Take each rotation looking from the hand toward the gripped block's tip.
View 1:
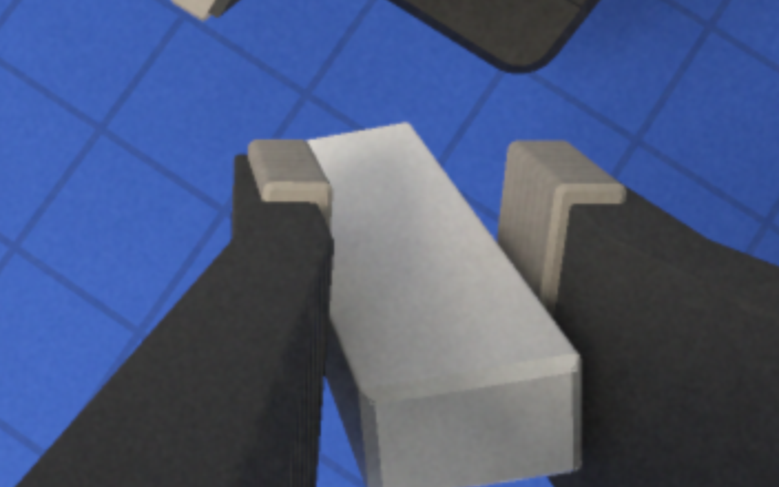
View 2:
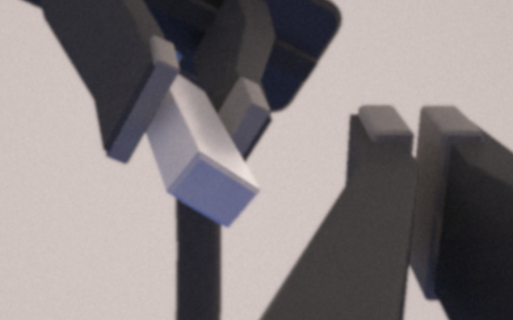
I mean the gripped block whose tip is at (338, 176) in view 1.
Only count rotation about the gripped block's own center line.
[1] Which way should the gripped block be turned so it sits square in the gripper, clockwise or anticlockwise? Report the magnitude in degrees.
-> 10° clockwise
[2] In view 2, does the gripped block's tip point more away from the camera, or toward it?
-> Toward
